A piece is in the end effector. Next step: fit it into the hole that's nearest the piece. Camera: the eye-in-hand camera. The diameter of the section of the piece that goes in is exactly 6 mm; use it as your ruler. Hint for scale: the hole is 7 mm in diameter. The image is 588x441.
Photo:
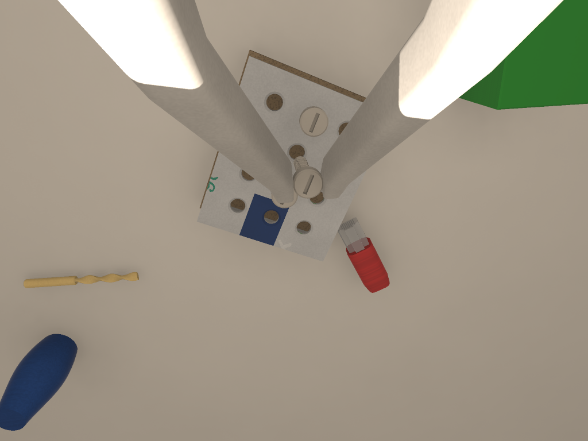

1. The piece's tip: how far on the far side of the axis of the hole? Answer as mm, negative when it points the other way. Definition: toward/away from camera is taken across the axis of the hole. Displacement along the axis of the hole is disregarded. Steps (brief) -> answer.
Tip at x=300, y=162, hole at x=297, y=153
Gap along the axis ≈ 1.8 mm
Pushed straight in, it lands at x=299, y=161
Its miss has a component of 8.6 px away from the camera
Scale that way ≈ 2.21 px/mm
Offset = 8.6 / 2.21 = 3.9 mm
So: +3.9

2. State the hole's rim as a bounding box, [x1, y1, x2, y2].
[289, 145, 305, 160]

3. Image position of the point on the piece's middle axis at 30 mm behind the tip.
x=308, y=184

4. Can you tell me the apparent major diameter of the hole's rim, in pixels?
16 px

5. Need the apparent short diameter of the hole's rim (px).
15 px

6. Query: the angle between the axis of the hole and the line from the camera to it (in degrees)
15 deg

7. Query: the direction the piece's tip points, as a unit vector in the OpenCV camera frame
[-0.09, -0.40, 0.91]

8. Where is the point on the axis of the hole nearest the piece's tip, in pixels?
x=297, y=154
